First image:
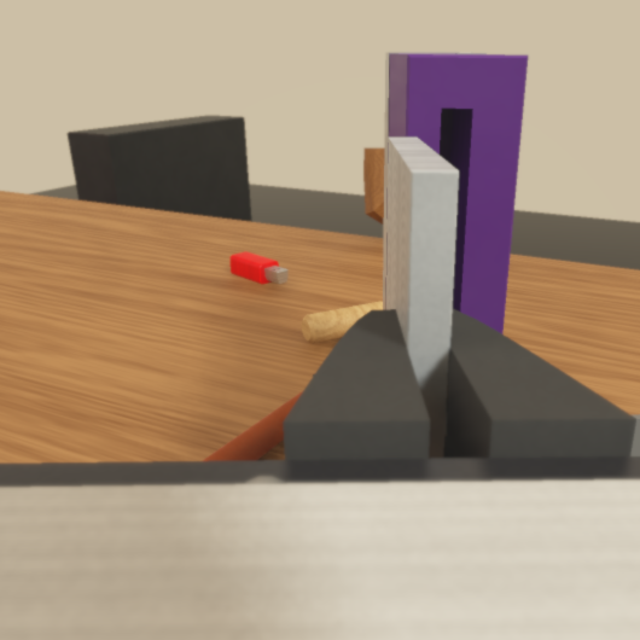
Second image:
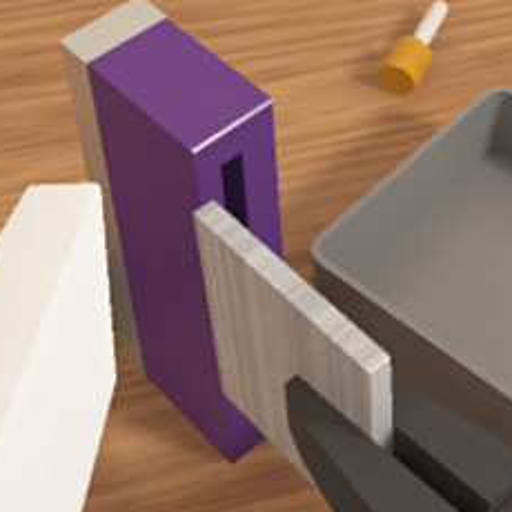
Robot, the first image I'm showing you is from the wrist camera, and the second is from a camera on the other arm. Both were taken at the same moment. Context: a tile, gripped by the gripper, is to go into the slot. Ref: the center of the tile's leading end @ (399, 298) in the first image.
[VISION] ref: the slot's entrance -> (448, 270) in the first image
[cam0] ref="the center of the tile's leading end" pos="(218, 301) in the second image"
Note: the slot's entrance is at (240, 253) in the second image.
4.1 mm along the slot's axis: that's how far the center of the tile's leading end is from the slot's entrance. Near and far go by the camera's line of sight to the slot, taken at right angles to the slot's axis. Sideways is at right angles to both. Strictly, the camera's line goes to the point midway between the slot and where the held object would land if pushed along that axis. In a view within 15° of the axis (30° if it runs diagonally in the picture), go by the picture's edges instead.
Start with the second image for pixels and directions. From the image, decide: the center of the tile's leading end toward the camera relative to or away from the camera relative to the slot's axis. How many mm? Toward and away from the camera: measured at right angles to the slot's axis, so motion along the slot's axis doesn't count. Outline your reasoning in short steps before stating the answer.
The second image: leading end at (218, 301), slot at (240, 253)
The first image: leading end at (399, 298), slot at (448, 270)
Let g be the gap along the axis, d the offset away from the second image's camera, and s the offset downward in the second image
s ≈ 11.9 mm
In the second image it looks 3.2 mm out along the axis: 0.86 g + 0.52 d - 0.01 s = 3.2
In the first image it looks 0.0 mm out along the axis: 0.34 g + 0.94 d - 0.09 s = 0.0
Solving: g = 4.1 mm, d = -0.3 mm
So: toward, 0.3 mm
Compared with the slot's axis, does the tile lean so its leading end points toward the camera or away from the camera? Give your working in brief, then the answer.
If it were straight, the tile would be seen about 59° from end-on
It's seen about 56° from end-on
Its back end leans 59 - 56 = 3° toward the camera, so its leading end points away from the camera
So: away
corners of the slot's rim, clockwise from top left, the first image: (441, 108), (473, 108), (454, 404), (428, 405)
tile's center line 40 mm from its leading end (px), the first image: (415, 371)
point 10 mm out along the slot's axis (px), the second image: (268, 277)
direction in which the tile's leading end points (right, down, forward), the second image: [-0.64, -0.44, 0.63]
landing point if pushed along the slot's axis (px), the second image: (207, 291)
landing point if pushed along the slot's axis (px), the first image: (397, 291)
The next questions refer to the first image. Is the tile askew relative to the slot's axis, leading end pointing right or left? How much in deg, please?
right, 1°
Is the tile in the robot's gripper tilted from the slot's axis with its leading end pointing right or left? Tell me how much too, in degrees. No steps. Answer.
right, 1°
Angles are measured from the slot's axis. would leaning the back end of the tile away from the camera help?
yes
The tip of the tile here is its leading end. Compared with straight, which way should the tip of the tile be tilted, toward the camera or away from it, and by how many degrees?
Toward the camera, 3°
